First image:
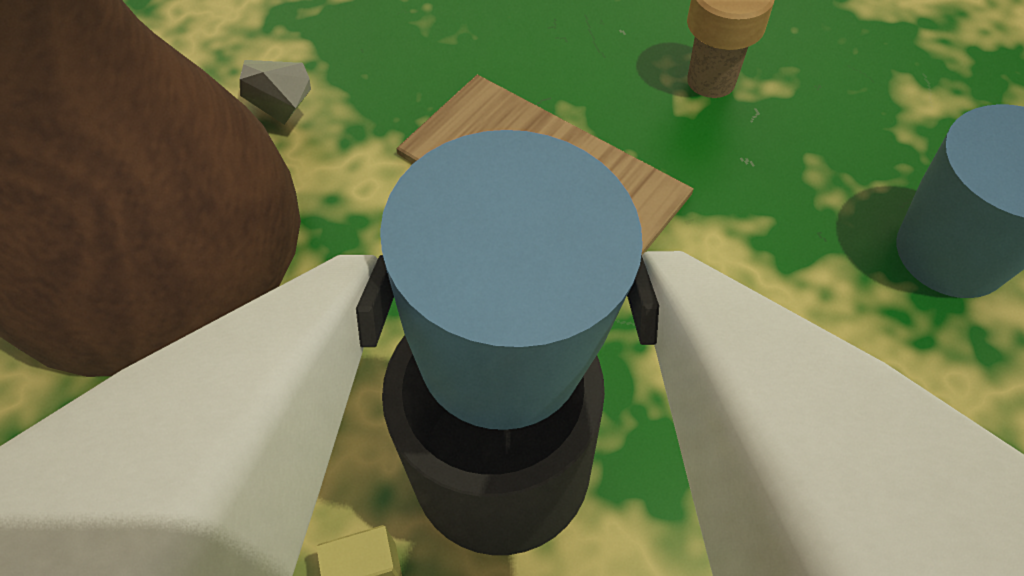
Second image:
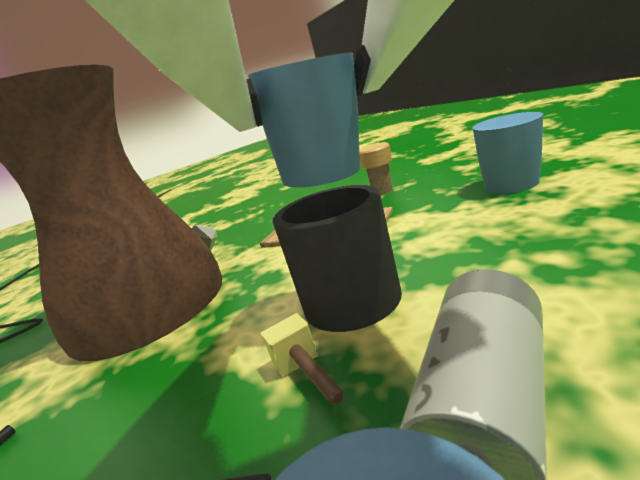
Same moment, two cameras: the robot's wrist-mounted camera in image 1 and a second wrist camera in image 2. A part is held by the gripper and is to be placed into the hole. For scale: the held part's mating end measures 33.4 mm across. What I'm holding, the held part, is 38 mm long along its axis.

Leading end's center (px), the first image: (501, 351)
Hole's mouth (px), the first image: (493, 385)
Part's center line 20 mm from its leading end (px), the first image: (506, 294)
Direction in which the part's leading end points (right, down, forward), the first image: [-0.06, 0.51, 0.86]
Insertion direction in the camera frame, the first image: [0.02, 0.53, 0.85]
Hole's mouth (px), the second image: (324, 204)
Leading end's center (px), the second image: (321, 175)
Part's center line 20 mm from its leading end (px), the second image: (310, 119)
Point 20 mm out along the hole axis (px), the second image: (310, 152)
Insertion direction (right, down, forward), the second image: [0.27, 0.89, 0.37]
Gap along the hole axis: 10.6 mm
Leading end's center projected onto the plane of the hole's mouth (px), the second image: (328, 201)
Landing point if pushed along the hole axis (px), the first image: (503, 376)
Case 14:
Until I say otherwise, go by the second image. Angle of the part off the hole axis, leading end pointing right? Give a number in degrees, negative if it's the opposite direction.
-5
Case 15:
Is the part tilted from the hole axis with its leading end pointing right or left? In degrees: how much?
5° left
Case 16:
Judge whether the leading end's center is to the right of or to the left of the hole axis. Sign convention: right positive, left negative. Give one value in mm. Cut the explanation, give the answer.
+1.6
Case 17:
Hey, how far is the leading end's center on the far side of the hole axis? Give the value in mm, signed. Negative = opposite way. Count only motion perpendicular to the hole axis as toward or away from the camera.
+2.1
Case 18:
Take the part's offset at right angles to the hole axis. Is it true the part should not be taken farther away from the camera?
Yes
